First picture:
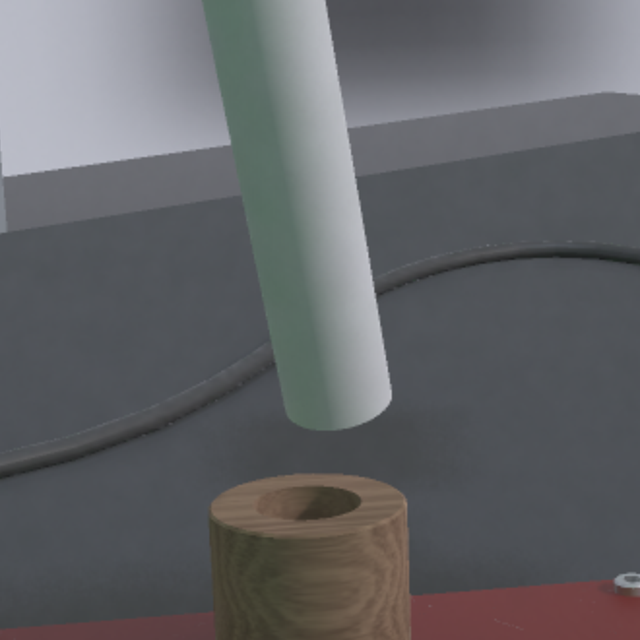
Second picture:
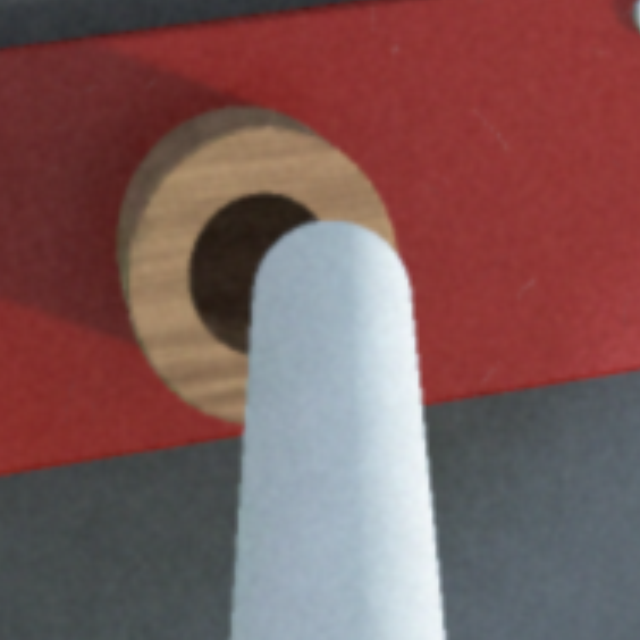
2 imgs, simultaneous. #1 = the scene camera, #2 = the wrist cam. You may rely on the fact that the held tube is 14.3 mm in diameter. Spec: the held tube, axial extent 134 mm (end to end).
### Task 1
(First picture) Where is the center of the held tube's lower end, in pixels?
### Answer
(338, 400)

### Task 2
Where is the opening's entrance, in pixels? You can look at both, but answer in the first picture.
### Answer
(307, 502)

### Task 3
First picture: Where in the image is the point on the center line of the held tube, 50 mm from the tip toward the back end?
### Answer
(272, 48)

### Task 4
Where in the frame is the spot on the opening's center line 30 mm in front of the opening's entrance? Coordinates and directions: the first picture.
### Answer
(297, 284)

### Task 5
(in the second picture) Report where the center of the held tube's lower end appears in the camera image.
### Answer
(331, 298)

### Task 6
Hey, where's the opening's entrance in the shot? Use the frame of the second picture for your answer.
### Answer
(263, 273)

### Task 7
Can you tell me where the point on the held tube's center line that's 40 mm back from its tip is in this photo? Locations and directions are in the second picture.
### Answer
(336, 565)

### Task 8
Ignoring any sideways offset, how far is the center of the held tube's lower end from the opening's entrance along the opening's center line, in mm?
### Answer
14 mm

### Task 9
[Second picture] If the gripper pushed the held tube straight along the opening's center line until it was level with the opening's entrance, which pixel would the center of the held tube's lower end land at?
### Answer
(311, 273)

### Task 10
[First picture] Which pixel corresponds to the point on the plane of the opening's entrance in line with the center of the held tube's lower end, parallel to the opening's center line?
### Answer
(342, 501)

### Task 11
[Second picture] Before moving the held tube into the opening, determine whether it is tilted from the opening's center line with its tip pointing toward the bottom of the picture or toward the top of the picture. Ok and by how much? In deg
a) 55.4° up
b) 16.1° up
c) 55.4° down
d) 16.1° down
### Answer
b

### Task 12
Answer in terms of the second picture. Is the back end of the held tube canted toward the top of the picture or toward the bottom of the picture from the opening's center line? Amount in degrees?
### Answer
down, 16.1°

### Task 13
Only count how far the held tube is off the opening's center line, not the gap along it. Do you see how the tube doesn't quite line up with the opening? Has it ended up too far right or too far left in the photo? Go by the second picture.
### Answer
It's ended up too far right.

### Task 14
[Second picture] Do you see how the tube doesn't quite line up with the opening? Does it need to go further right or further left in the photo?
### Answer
It needs to go further left.

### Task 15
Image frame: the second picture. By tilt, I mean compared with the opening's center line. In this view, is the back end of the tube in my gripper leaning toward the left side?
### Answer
Yes

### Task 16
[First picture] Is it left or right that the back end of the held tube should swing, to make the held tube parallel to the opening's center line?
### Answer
right

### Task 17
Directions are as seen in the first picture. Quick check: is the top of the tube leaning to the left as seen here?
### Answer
Yes.

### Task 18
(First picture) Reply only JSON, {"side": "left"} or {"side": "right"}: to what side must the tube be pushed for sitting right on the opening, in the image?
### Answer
{"side": "left"}

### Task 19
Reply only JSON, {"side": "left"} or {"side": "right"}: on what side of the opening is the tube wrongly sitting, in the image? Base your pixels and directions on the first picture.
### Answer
{"side": "right"}
